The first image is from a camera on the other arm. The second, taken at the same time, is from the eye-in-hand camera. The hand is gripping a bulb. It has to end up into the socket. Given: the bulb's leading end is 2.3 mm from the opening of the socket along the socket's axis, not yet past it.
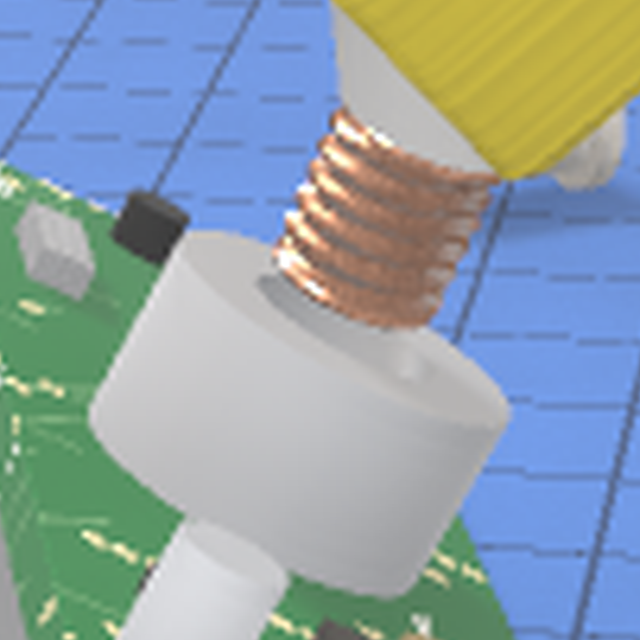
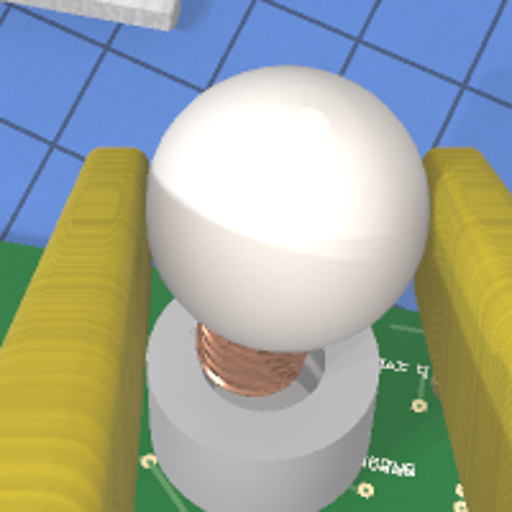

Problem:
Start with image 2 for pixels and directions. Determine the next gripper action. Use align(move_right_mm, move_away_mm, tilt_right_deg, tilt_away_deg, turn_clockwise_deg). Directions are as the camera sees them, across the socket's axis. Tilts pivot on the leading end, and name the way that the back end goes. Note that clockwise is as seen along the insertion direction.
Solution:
align(1.4, 0.4, -6, 8, 0)
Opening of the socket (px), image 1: (345, 326)
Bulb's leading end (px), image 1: (352, 285)
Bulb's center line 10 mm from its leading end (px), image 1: (413, 152)
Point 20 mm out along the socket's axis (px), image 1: (496, 56)
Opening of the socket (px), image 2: (263, 357)
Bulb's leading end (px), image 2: (250, 347)
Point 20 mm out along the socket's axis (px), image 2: (268, 237)
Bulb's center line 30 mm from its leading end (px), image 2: (291, 189)
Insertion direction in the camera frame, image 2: [0.00, 0.68, 0.73]
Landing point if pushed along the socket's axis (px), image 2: (250, 360)
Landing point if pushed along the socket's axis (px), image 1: (335, 316)
